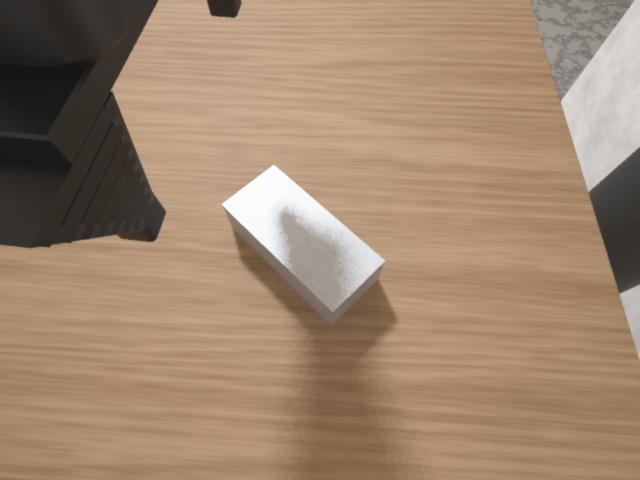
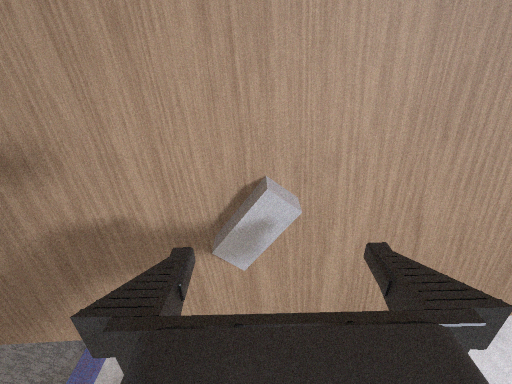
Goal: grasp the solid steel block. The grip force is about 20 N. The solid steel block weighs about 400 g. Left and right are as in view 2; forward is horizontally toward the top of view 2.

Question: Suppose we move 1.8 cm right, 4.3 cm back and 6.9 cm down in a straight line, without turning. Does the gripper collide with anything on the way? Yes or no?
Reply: Yes
